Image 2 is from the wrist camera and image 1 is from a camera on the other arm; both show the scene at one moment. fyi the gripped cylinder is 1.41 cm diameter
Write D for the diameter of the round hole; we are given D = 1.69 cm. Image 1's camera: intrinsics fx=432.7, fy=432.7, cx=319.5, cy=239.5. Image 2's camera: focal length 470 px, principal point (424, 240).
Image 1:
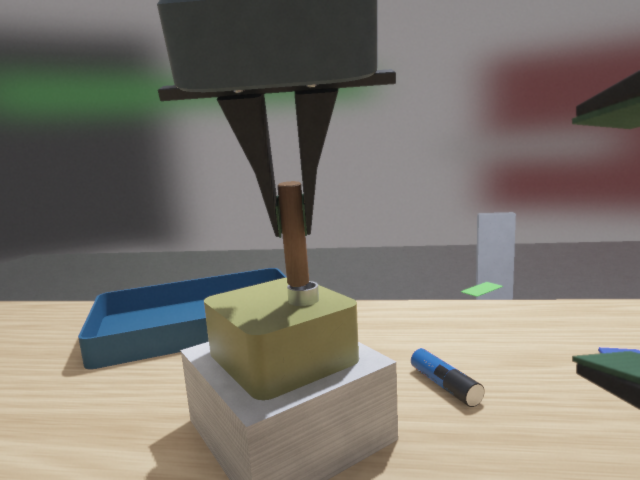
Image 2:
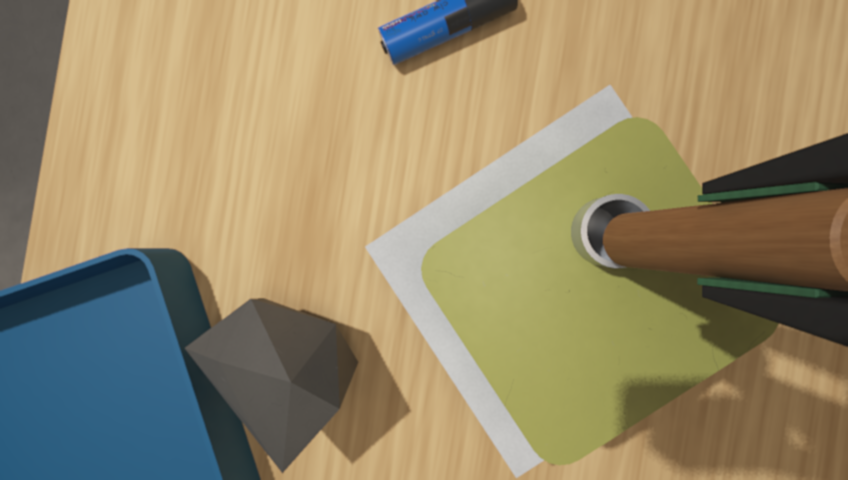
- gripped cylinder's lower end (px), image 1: (298, 282)
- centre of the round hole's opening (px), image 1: (302, 285)
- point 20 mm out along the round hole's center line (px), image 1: (300, 255)
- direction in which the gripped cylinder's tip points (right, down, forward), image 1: [0.07, 0.94, 0.32]
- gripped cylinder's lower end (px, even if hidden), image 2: (627, 240)
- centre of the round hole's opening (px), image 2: (618, 230)
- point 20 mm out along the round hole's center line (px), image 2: (652, 228)
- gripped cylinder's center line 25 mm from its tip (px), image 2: (689, 240)
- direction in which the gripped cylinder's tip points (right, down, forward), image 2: [-0.08, 0.00, 1.00]
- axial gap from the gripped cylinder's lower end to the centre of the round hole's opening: 3 mm
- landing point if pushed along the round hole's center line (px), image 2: (623, 240)
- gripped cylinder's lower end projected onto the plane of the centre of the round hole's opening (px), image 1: (298, 286)
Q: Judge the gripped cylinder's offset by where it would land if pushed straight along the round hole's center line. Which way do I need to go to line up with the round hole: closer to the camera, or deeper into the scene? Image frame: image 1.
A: Deeper into the scene.
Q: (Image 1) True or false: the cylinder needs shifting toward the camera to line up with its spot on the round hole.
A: False
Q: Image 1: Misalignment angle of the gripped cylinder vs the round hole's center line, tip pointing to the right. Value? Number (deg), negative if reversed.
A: +1
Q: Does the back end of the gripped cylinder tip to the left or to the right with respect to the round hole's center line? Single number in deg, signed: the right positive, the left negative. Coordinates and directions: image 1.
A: -1
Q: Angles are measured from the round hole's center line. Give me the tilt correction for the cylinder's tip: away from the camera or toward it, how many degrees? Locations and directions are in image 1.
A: Toward the camera, 7°
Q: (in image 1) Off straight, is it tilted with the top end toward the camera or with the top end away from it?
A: Top toward
